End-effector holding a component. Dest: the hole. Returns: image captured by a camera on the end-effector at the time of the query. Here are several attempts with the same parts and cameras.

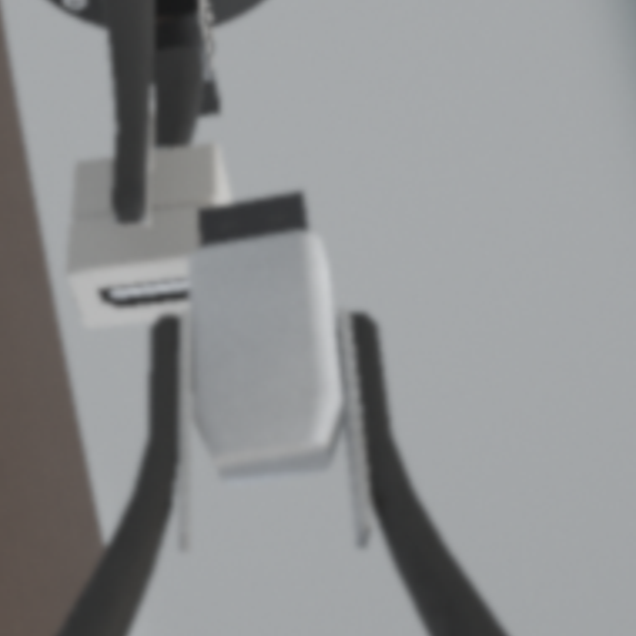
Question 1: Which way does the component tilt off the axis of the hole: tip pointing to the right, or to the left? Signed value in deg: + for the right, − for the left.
-1

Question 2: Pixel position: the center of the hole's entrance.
(150, 293)

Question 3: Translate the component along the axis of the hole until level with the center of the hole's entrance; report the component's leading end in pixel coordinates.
(253, 207)

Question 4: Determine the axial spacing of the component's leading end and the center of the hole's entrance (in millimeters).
0.3

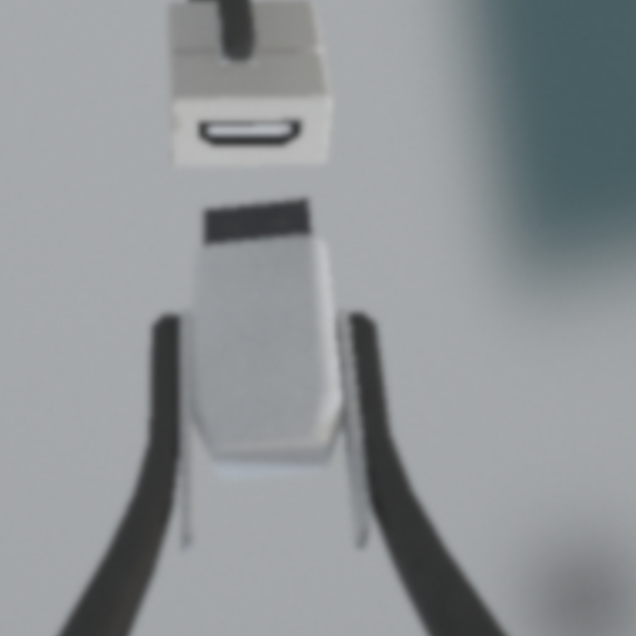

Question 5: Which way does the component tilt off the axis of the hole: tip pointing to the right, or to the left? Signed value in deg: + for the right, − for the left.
1

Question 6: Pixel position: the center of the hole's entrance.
(249, 133)

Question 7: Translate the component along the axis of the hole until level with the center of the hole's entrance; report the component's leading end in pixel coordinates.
(250, 142)

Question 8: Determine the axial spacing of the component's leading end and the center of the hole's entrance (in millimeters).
13.9

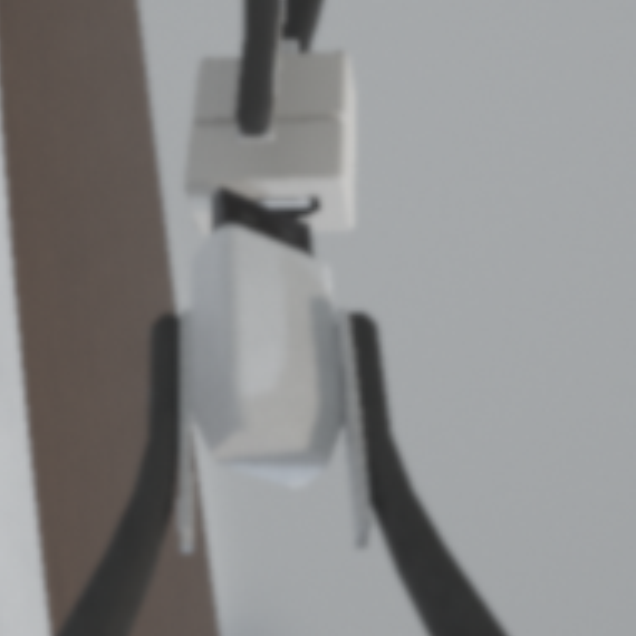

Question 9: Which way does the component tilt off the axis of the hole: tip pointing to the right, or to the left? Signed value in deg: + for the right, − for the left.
-6

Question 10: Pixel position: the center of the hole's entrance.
(268, 208)

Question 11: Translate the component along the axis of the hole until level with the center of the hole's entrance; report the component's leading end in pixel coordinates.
(259, 183)

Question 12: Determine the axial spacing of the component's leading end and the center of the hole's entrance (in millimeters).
4.9
